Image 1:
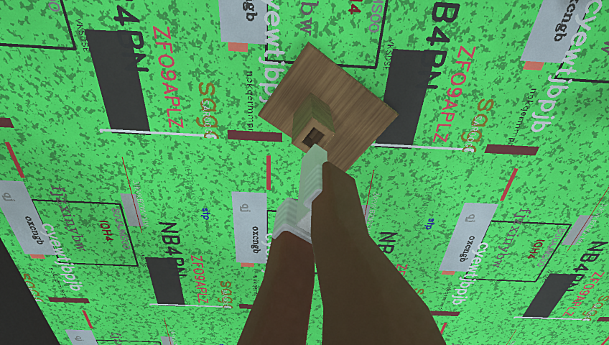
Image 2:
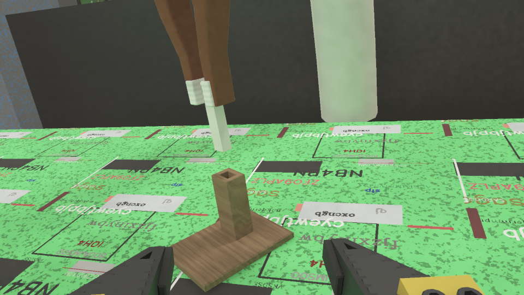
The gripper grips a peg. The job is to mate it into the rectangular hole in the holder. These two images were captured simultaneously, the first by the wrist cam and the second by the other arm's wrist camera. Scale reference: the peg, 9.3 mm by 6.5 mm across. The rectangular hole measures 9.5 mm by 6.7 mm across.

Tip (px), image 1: (314, 154)
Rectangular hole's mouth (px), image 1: (313, 138)
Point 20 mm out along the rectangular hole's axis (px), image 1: (314, 158)
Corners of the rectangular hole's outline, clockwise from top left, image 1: (313, 127), (324, 135), (312, 149), (301, 142)
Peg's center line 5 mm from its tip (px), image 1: (314, 160)
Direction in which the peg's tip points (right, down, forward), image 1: [0.04, -0.55, 0.83]
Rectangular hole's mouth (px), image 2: (227, 174)
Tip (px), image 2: (223, 149)
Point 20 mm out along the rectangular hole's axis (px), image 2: (222, 144)
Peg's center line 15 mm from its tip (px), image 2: (218, 126)
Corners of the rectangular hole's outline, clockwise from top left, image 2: (219, 174), (227, 170), (236, 174), (227, 178)
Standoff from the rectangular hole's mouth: 16.7 mm
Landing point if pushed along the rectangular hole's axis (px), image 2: (227, 174)
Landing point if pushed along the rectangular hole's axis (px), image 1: (313, 138)
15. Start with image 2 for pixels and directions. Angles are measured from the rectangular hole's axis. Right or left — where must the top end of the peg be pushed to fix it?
It must be pushed to the right.
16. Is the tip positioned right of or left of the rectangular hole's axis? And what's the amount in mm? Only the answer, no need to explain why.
0.0 mm
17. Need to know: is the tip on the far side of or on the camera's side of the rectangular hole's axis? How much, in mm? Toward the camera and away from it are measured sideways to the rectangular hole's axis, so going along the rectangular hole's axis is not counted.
0.0 mm
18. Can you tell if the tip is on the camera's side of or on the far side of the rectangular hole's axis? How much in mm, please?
0.0 mm
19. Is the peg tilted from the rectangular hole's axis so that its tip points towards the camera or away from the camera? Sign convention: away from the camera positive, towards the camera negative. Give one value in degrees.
-4
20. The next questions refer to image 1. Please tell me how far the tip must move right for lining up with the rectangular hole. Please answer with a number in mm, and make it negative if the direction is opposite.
0.0
